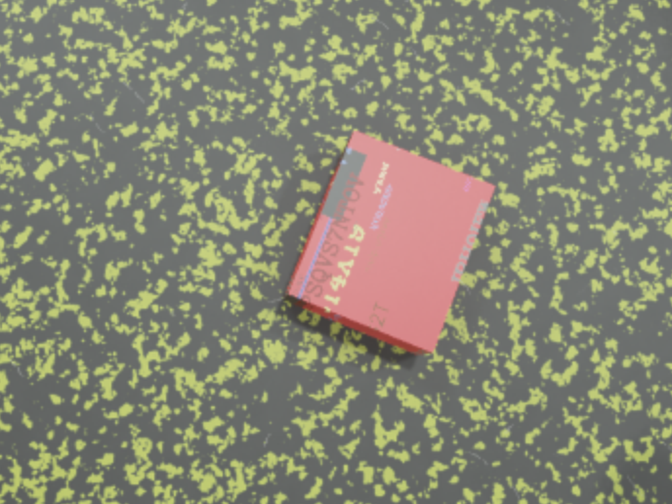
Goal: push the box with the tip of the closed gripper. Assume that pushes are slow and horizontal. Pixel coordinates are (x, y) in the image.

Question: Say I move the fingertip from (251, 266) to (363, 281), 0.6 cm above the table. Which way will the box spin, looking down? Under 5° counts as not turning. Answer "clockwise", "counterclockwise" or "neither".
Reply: counterclockwise
